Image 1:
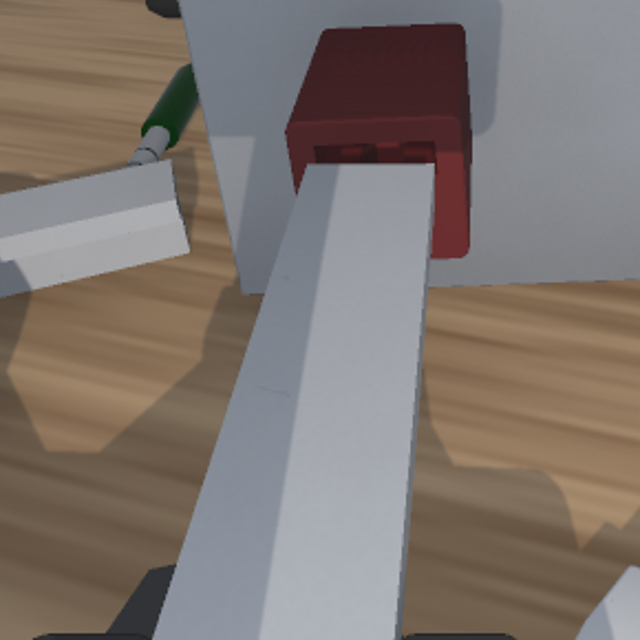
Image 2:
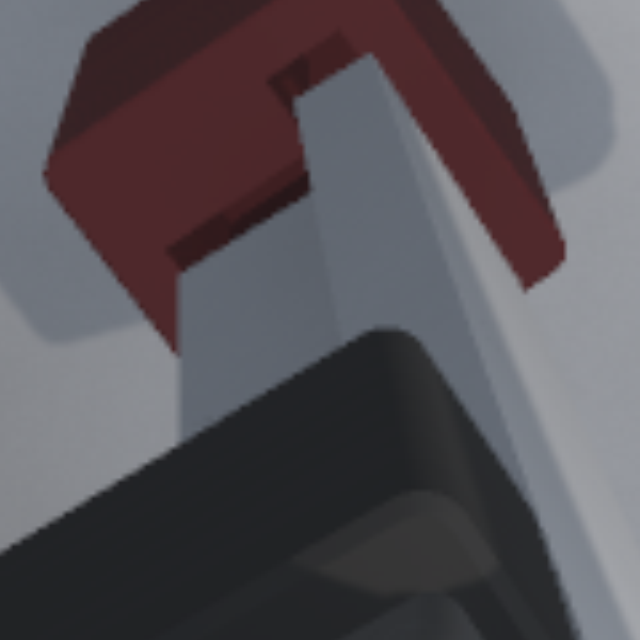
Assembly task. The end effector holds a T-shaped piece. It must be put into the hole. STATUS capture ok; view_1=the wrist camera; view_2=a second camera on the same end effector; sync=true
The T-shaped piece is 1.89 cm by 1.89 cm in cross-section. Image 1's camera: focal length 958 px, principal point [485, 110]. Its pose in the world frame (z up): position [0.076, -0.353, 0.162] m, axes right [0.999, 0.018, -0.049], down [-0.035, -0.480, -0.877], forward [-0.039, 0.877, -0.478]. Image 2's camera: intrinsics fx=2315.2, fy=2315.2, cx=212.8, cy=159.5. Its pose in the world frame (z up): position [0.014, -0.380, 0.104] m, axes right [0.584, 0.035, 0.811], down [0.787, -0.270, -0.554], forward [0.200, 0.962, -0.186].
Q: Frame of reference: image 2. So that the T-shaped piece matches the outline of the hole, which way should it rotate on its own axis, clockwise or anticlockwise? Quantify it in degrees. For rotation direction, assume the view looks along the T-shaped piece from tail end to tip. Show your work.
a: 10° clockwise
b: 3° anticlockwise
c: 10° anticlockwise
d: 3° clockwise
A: Across its tip, its midline runs from [206, 316] to [446, 168]
Matched to the hole, that would run from [210, 322] to [442, 163]
So it's rolled about 3° clockwise
Answer: b
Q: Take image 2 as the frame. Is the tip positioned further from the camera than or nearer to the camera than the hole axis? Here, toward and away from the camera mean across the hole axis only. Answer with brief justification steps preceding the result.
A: Image 2: tip at [325, 243], hole at [305, 214]
Image 1: tip at [374, 217], hole at [380, 194]
Let g be the gap along the axis, d the offset away from image 2's camera, and s the offset to the right in image 2
s ≈ 1.3 mm
In image 2 it looks 2.0 mm out along the axis: 0.31 g + 0.95 d - 0.01 s = 2.0
In image 1 it looks 3.7 mm out along the axis: 0.56 g + 0.26 d - 0.79 s = 3.7
Solving: g = 8.8 mm, d = -0.7 mm
Answer: nearer
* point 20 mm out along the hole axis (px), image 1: [366, 271]
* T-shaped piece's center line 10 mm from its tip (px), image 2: [335, 291]
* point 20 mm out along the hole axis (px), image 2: [309, 313]
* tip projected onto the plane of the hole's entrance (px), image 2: [322, 204]
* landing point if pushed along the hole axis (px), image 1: [379, 186]
